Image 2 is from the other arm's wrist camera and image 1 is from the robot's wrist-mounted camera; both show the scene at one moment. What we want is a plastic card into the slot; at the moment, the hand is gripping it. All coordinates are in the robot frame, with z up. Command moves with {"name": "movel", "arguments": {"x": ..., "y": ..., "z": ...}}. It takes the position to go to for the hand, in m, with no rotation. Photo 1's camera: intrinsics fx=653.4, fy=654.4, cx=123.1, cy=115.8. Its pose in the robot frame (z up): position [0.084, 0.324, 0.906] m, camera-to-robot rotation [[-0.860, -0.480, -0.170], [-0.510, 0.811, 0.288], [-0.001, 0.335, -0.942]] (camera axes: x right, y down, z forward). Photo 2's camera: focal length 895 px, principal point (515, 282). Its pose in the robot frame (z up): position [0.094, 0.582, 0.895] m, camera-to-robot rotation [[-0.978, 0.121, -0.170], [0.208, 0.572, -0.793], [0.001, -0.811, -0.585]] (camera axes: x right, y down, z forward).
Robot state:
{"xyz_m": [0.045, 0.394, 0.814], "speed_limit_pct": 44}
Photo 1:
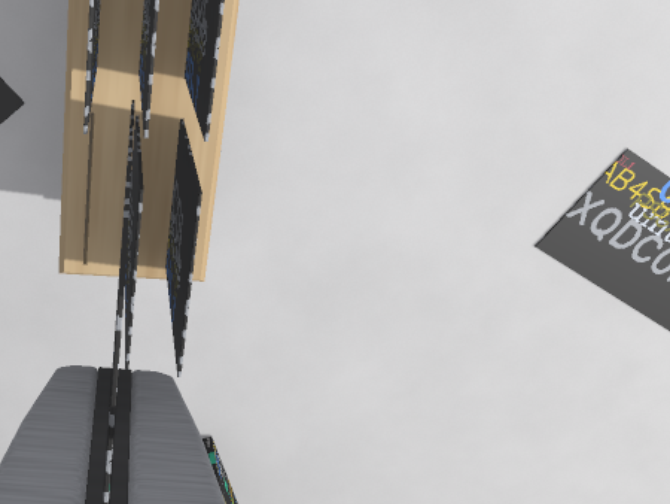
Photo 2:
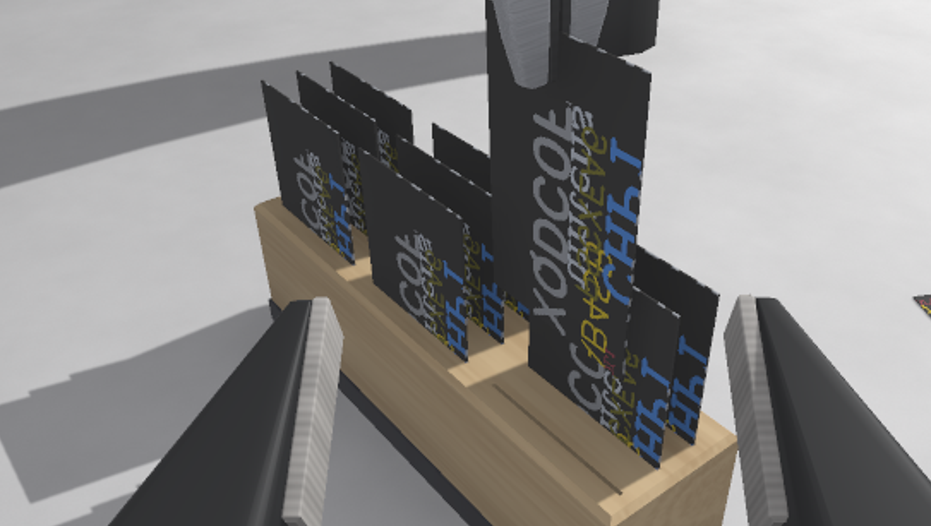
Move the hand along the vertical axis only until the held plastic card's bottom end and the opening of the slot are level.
{"name": "movel", "arguments": {"x": 0.045, "y": 0.394, "z": 0.790}}
